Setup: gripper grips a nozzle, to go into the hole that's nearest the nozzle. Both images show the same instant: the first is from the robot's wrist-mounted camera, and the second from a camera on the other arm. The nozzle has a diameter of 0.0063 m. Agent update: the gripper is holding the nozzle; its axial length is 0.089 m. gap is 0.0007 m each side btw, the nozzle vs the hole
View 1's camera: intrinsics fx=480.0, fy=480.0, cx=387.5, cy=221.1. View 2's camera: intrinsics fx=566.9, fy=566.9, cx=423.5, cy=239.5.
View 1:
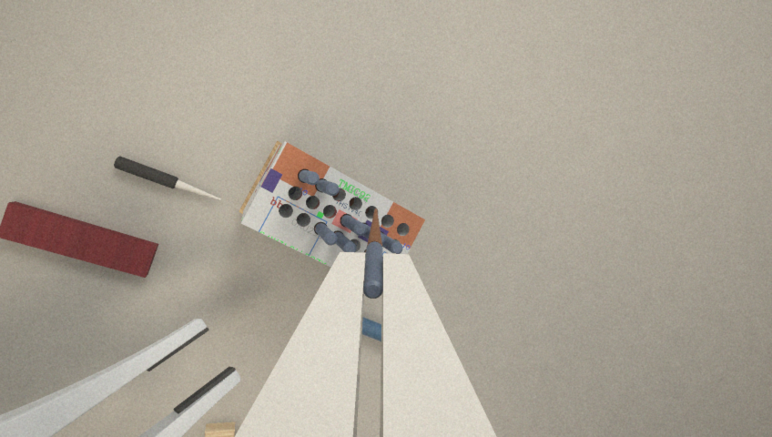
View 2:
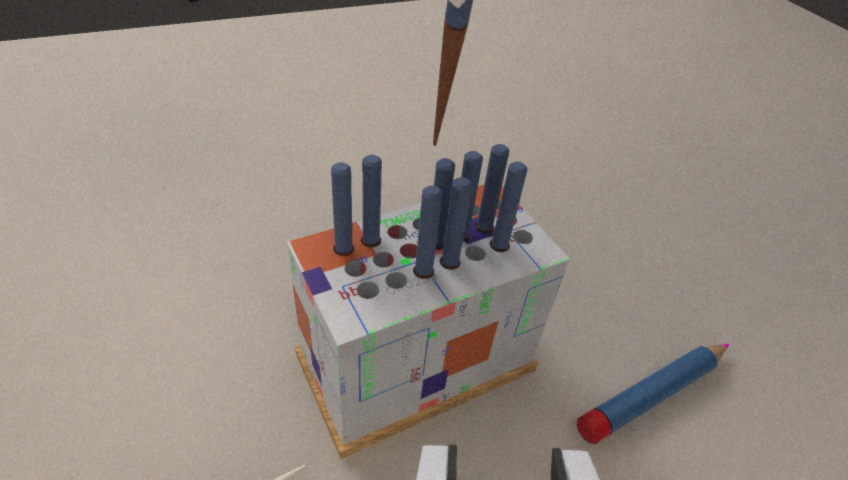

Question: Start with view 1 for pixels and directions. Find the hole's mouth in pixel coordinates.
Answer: [355, 203]
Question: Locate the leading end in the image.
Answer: [375, 209]
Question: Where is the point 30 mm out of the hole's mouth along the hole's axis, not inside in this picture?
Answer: [367, 208]
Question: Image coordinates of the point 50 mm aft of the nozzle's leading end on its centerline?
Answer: [374, 246]
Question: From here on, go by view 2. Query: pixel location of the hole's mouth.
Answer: [422, 224]
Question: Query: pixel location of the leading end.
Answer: [434, 144]
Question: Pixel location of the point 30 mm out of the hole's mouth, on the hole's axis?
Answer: [428, 160]
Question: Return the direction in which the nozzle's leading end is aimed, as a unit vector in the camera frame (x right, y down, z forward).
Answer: [-0.09, 0.45, 0.89]
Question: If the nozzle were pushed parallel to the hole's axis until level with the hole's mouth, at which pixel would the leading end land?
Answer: [426, 220]
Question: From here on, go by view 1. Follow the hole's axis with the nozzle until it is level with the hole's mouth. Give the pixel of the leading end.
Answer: [360, 203]
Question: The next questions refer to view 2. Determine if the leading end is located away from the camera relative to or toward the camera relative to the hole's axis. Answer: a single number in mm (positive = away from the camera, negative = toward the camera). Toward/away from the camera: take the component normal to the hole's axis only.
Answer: 2
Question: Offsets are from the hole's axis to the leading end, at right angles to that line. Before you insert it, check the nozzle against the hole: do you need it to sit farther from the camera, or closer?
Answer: Closer
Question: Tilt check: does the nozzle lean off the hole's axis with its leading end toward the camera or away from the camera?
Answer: away
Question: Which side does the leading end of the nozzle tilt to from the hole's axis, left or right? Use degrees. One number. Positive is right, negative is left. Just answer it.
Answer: -2
